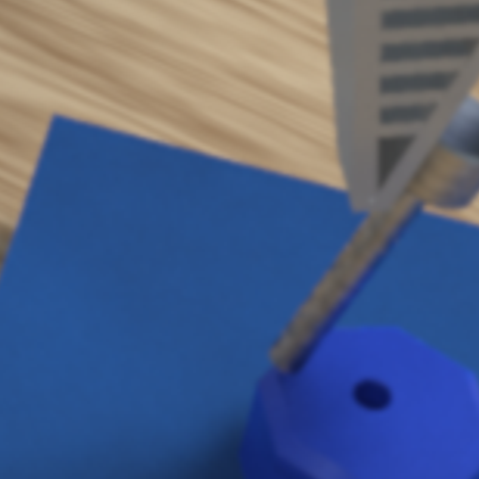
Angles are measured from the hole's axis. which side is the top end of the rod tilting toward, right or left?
right
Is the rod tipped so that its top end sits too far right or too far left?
right
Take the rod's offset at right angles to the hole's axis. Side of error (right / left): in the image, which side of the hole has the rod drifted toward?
Left
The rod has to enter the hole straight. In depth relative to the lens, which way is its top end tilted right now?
Away from the lens
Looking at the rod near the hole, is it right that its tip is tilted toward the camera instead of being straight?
Yes
